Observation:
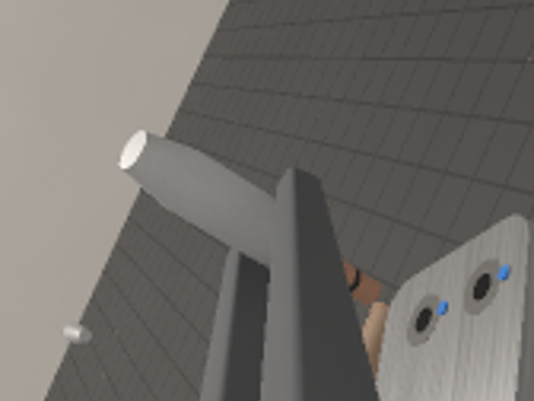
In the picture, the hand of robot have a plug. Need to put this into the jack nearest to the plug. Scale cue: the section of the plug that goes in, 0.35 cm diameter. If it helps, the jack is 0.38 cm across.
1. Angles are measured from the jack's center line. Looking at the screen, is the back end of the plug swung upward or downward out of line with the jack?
upward
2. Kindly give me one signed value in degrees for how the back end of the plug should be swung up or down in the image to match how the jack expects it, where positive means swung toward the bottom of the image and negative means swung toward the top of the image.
+5.3°
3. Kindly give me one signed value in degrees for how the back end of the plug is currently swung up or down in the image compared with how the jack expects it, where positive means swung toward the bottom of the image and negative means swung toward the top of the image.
-5.3°
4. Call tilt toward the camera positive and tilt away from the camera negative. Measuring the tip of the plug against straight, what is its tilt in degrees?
-11.5°
